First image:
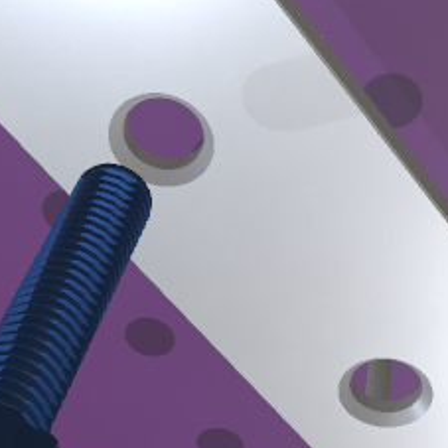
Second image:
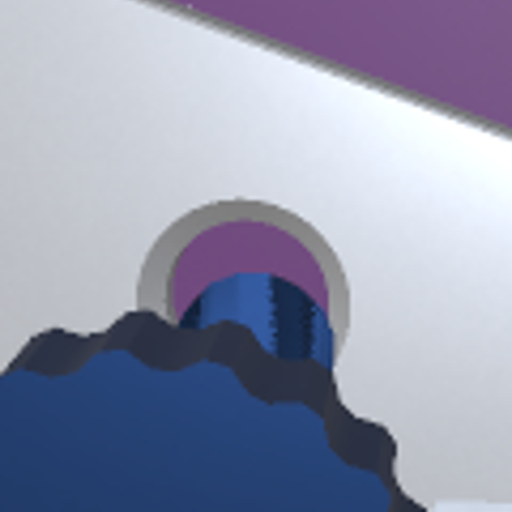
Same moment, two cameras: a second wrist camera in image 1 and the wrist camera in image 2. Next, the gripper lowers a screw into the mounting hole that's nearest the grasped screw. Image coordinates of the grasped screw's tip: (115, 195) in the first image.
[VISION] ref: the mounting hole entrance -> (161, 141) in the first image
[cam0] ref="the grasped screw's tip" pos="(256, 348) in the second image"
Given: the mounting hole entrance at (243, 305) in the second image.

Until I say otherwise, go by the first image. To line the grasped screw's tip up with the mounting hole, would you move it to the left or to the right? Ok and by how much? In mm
right, 3.8 mm

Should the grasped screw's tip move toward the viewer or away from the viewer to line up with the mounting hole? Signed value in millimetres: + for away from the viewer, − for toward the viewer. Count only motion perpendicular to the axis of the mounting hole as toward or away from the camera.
0.6

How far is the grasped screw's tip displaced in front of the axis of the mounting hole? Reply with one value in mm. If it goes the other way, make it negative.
0.6

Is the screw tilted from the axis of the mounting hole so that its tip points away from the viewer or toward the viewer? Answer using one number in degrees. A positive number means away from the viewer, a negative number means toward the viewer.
1.1

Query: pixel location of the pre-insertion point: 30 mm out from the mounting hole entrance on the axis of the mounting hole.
(122, 252)

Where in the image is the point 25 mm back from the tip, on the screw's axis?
(66, 293)

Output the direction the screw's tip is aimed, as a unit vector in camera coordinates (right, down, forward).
[0.21, -0.65, 0.73]

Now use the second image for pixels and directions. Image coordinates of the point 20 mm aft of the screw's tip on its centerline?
(232, 406)

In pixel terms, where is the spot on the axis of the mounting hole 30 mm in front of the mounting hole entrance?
(178, 380)

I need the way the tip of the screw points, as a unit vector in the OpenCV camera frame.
[-0.07, -0.22, 0.97]

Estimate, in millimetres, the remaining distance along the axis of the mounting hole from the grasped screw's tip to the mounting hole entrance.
18.7 mm

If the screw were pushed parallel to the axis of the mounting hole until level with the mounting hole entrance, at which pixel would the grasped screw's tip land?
(290, 304)

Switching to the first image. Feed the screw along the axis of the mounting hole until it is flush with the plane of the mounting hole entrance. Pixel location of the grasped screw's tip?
(140, 129)
